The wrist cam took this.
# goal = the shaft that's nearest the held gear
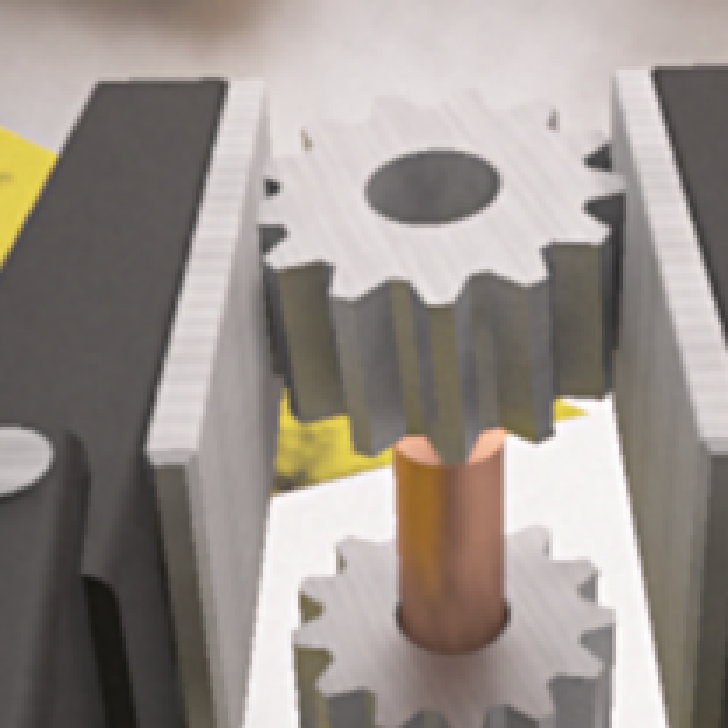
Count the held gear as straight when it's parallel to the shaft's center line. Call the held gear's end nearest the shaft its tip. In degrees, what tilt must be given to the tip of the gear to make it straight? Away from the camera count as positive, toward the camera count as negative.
-5°

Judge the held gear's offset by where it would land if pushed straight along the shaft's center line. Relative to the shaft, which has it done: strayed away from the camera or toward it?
toward

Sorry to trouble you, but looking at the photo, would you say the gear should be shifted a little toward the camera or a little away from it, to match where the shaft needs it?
away

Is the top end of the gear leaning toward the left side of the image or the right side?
Left side

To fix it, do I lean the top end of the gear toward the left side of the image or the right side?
Right side

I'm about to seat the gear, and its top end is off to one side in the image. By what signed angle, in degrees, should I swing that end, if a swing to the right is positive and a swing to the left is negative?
3°
